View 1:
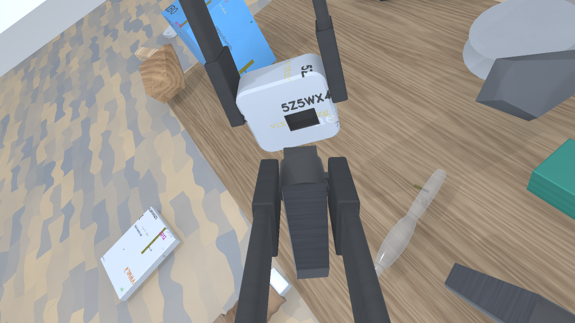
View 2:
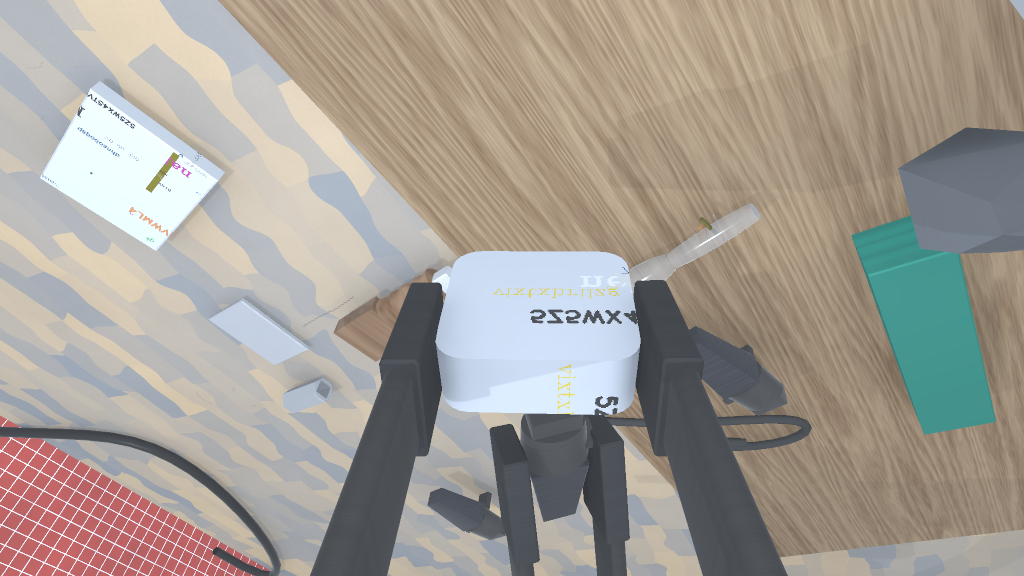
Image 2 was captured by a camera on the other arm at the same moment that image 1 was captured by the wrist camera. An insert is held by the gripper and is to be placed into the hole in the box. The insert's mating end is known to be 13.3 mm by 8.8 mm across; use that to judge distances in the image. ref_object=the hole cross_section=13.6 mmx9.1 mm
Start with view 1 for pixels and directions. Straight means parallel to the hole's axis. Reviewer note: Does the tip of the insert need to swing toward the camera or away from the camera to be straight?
The tip needs to swing 6.0° away from the camera.
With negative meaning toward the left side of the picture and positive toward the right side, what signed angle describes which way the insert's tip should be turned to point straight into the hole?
+3.3°
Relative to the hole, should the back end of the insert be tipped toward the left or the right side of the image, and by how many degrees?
Toward the left side, 3.3 degrees
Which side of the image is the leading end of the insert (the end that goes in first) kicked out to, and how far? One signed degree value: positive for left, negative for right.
3.3°
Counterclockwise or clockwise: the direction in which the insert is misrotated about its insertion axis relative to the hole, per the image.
clockwise
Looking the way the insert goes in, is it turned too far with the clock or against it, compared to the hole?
With it
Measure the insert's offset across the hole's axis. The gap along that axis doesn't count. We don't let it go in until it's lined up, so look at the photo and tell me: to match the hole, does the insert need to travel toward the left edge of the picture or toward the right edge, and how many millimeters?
Toward the right edge, 1.5 mm
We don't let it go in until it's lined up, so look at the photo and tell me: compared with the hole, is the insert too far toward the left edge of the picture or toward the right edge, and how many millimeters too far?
Toward the left edge, 1.5 mm
